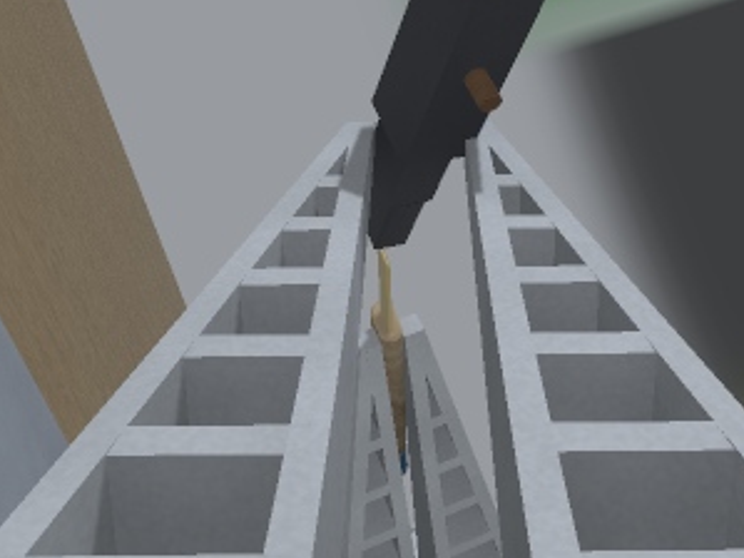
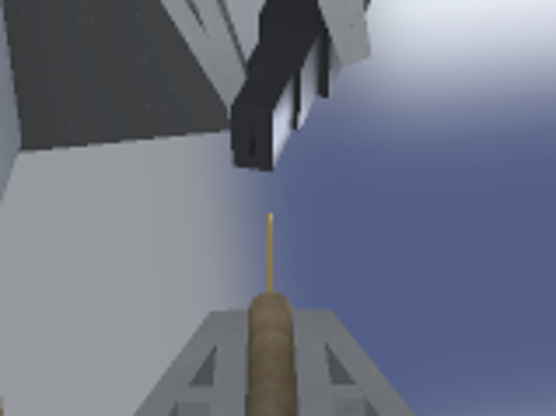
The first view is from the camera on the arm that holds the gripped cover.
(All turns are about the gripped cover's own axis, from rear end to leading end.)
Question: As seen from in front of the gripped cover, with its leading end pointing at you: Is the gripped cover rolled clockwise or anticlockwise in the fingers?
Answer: Clockwise
